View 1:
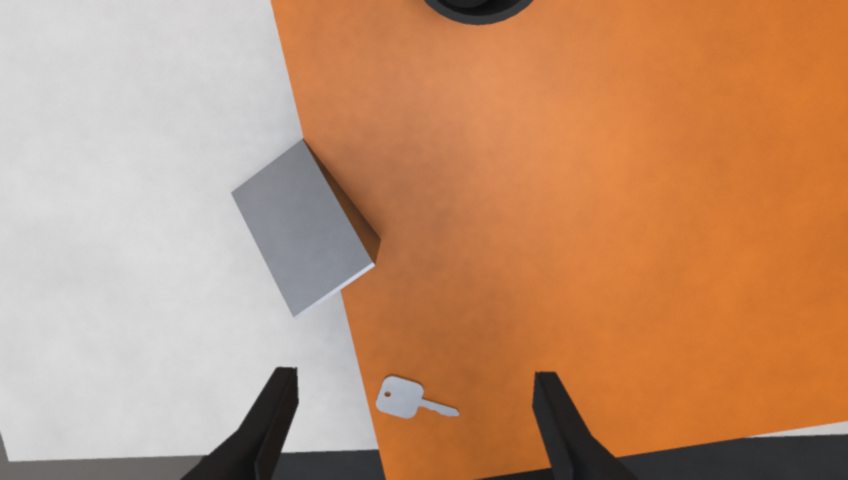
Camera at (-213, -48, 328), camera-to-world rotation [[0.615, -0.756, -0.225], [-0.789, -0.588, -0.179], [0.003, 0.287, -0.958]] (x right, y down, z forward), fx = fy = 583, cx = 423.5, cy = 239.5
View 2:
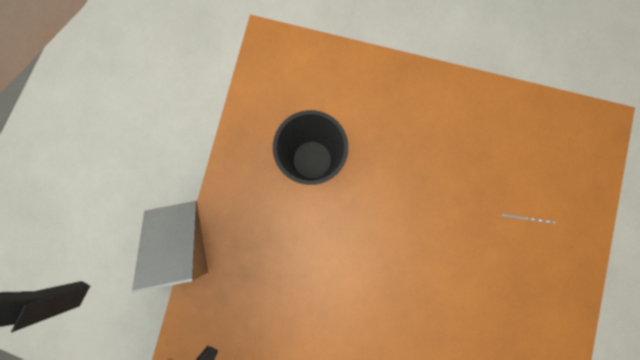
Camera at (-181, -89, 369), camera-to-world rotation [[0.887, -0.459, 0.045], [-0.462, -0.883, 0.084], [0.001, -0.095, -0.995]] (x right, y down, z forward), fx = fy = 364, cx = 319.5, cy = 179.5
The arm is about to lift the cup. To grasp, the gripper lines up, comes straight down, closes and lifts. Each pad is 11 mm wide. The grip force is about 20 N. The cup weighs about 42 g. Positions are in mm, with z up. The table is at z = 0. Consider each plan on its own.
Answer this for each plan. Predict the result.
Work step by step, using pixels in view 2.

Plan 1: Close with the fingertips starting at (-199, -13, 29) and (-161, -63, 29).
Open fingertips: (265, 151) and (325, 180)
Their height above the table: 29 mm
Way in: a finger hits the cup at (324, 181).
Answer: A finger hits the cup on the way in.

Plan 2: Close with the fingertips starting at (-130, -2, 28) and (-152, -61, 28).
Open fingertips: (325, 108) and (333, 173)
Their height above the table: 28 mm
Way in: a finger hits the cup at (342, 166).
Answer: A finger hits the cup on the way in.
